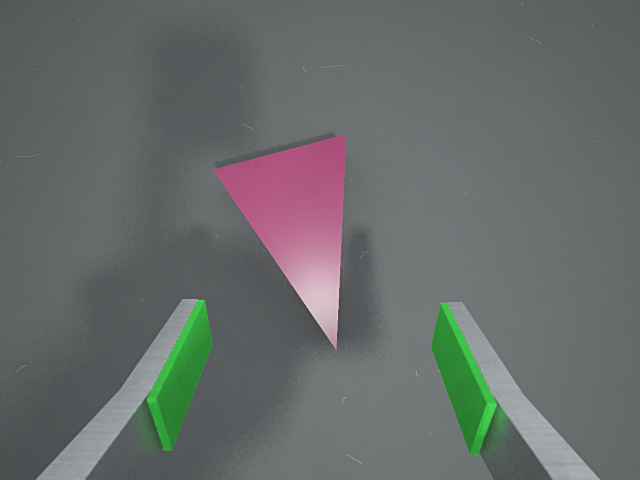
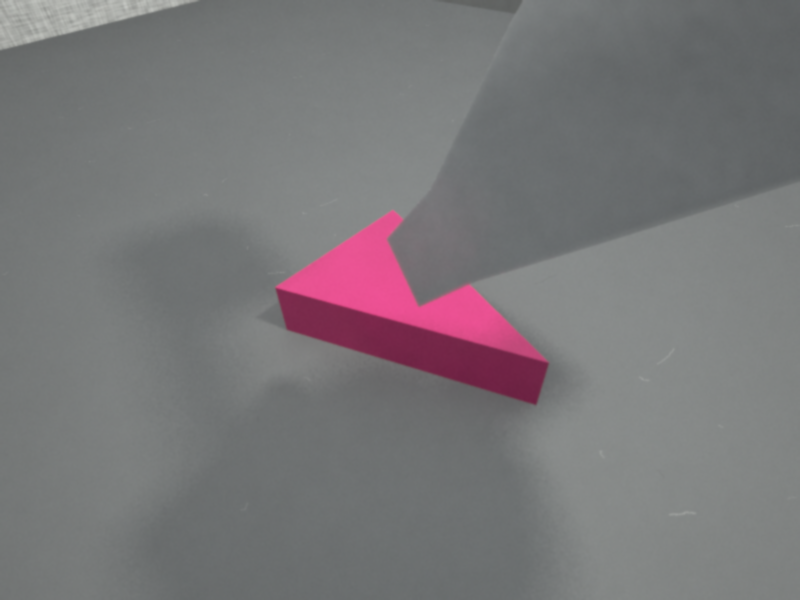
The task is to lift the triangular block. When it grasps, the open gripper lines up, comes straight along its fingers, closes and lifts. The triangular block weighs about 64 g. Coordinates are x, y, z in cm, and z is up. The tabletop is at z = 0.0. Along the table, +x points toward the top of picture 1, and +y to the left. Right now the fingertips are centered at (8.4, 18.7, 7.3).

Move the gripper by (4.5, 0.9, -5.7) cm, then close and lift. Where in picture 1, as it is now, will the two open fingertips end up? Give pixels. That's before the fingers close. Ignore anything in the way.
(235, 223) and (372, 224)

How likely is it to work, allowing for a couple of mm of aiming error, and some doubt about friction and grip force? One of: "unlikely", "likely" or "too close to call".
too close to call
